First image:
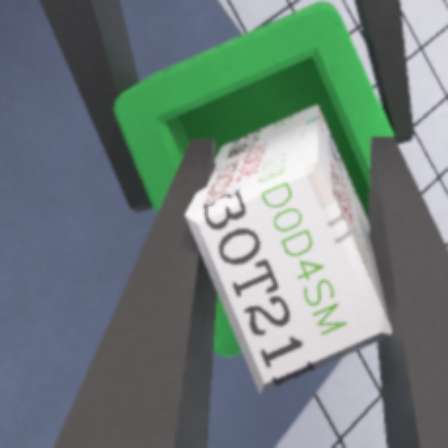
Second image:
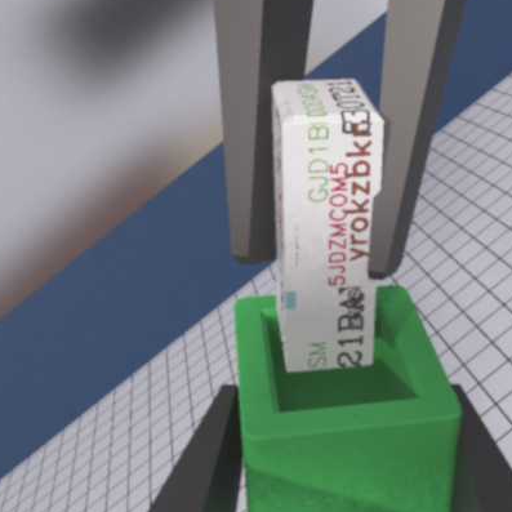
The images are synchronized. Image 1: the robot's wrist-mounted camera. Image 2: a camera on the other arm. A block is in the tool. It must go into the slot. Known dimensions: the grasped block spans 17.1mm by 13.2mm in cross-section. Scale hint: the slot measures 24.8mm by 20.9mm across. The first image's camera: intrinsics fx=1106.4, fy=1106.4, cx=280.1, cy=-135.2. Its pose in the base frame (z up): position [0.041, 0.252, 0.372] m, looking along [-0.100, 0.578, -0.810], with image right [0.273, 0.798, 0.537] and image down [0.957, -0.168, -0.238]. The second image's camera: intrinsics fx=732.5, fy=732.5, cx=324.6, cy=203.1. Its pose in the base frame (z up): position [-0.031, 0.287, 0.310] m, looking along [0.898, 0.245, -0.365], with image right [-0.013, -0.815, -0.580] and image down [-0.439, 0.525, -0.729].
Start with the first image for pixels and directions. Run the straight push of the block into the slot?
Yes. It's lined up and straight, so guide it straight in.
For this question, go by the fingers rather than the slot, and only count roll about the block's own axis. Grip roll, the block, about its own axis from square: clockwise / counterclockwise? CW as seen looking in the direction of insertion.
counterclockwise
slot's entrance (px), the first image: (276, 179)
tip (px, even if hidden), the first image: (297, 187)
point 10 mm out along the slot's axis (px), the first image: (274, 195)
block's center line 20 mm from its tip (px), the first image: (293, 223)
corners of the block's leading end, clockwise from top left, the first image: (232, 149), (313, 113), (362, 225), (280, 262)
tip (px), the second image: (321, 339)
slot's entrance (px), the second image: (336, 349)
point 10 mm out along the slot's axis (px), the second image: (336, 297)
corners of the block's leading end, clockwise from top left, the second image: (282, 315), (347, 310), (364, 365), (292, 372)
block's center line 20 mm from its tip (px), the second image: (322, 231)
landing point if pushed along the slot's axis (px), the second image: (321, 343)
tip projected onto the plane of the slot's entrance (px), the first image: (297, 186)
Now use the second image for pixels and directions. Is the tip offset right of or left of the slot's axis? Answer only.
left
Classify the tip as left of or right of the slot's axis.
left
